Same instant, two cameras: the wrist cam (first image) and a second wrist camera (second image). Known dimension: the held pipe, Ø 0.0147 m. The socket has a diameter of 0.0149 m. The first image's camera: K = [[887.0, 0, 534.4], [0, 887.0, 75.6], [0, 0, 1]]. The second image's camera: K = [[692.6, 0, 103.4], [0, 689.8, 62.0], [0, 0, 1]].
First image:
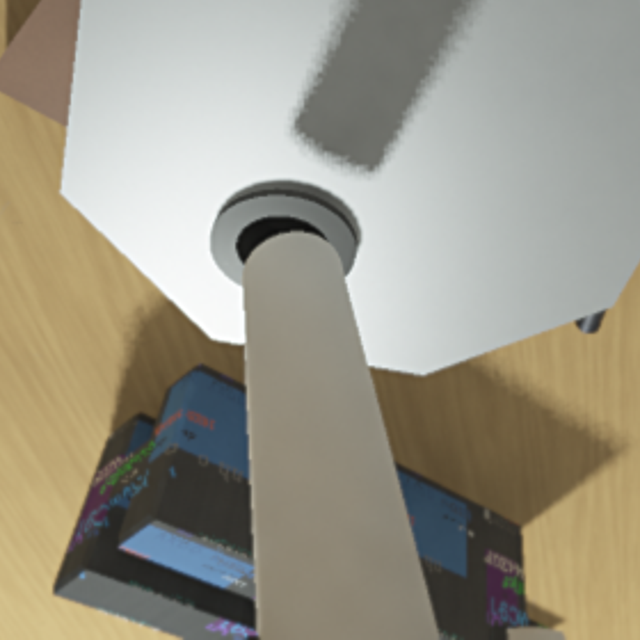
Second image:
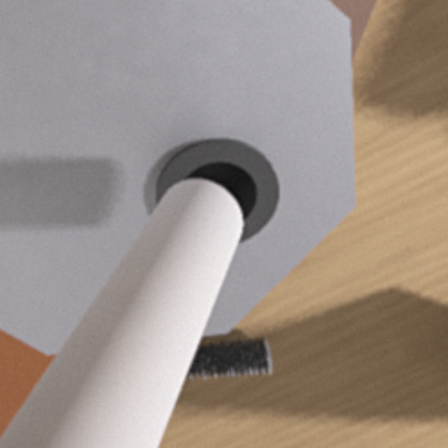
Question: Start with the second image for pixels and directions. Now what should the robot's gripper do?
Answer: Tilt the held pipe's rear end 19° right and 11° away from the camera, pivoting on its tip. Move the held pipe 0.40 cm right and 0.25 cm away from the camera. Then guide it straight in.

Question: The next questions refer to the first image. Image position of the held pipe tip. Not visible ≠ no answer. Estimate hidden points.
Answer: (292, 276)

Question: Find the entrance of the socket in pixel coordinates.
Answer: (283, 249)

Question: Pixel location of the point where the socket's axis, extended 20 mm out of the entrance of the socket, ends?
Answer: (260, 351)

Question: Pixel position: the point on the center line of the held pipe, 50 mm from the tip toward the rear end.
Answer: (330, 523)

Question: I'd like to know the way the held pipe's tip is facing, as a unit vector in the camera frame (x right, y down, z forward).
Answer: [-0.32, -0.29, 0.90]

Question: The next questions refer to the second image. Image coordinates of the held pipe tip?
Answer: (200, 218)

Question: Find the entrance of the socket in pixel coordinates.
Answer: (217, 196)

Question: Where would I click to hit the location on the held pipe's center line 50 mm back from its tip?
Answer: (92, 422)

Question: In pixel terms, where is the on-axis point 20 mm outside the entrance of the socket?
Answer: (236, 263)

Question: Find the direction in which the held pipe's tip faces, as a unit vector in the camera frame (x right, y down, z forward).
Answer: [0.36, -0.25, 0.90]

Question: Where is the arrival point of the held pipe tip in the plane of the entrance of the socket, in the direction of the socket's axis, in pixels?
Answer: (194, 190)

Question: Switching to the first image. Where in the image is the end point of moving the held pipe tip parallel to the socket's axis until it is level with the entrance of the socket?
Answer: (301, 233)

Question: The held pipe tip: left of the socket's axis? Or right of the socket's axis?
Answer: right

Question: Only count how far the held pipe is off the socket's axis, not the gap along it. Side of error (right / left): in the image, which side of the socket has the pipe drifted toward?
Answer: Right
